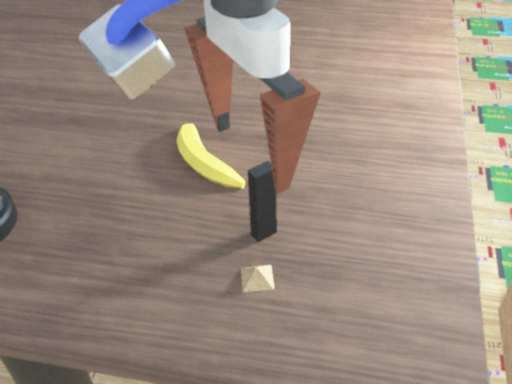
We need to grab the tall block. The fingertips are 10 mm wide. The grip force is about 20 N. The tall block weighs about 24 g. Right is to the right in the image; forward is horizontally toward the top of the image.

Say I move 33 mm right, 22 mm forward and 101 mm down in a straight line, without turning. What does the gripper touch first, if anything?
Nothing
